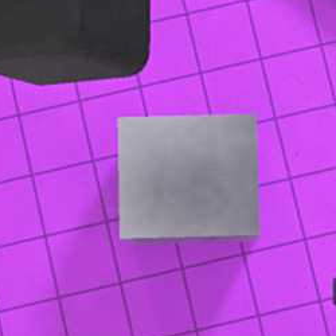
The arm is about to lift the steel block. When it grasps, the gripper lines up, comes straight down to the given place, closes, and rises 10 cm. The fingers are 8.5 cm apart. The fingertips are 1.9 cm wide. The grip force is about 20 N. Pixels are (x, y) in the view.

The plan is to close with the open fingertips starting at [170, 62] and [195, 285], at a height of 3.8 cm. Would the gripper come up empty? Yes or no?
No
